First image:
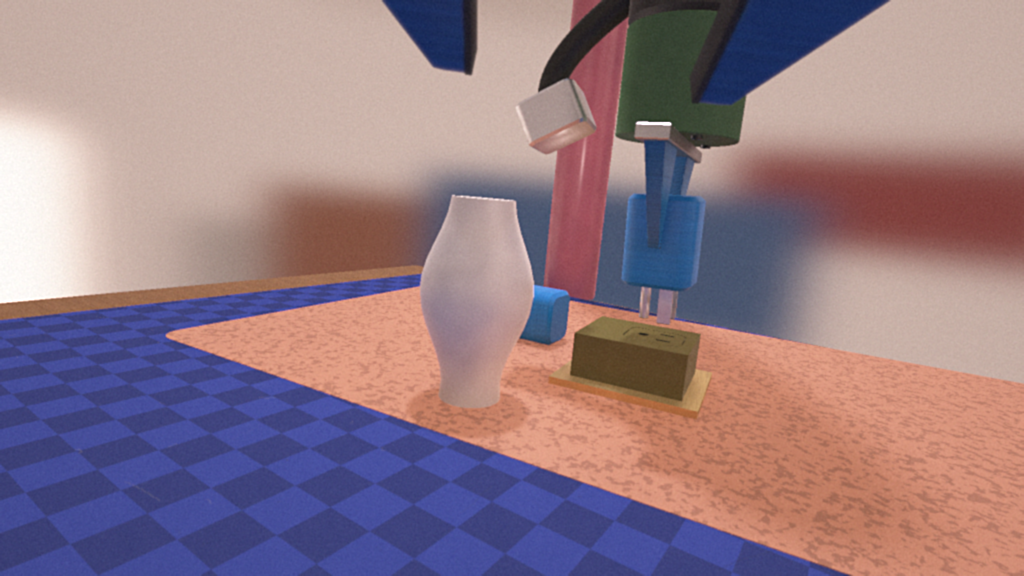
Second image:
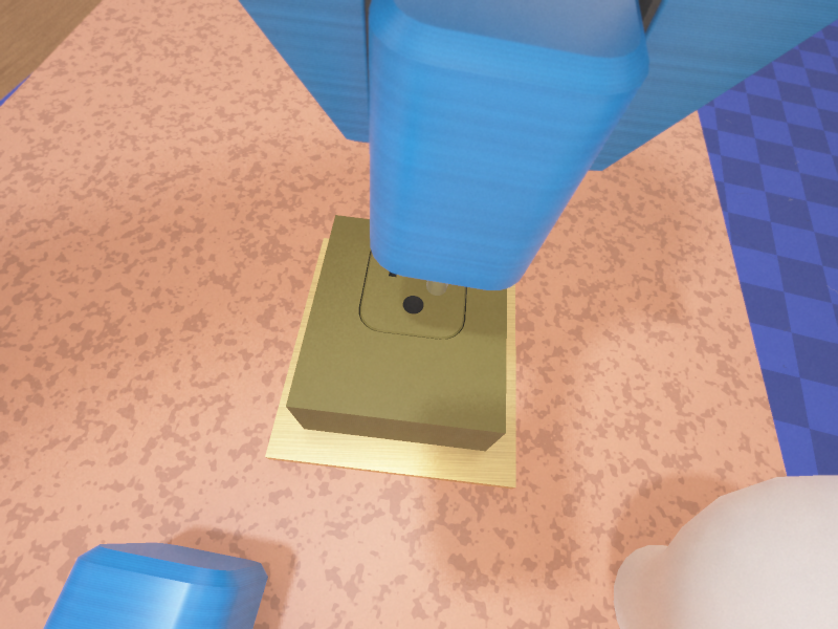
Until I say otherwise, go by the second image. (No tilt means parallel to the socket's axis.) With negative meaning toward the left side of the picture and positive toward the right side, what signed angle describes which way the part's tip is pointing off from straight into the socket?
-2°
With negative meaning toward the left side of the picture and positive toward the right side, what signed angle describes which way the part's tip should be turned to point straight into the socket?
+2°
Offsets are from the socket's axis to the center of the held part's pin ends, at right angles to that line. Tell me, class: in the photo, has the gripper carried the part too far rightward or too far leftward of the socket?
It has carried it too far rightward.
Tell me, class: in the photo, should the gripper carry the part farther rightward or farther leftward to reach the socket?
It should carry it farther leftward.
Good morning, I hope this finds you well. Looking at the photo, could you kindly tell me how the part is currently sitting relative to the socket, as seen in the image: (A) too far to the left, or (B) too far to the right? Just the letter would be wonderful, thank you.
B
